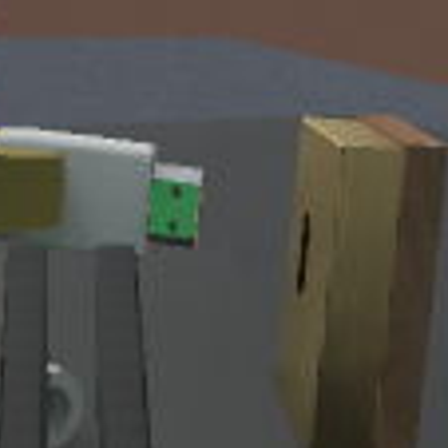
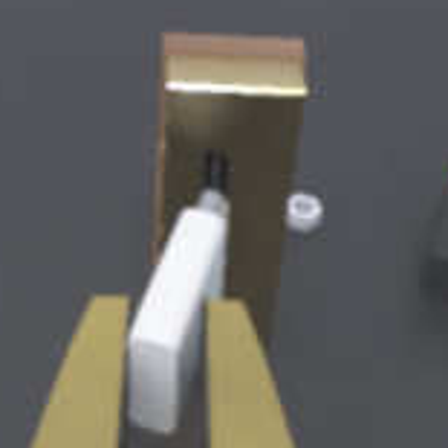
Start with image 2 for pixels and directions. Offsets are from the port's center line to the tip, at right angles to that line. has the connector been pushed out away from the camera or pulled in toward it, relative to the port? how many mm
pulled in toward the camera, 6.6 mm

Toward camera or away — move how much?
6.6 mm away from the camera.

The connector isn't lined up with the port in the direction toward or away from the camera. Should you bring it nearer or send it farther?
Farther

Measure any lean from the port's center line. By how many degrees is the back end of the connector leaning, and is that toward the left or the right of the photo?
17°, toward the left.

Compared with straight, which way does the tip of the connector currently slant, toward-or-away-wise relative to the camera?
Away from the camera
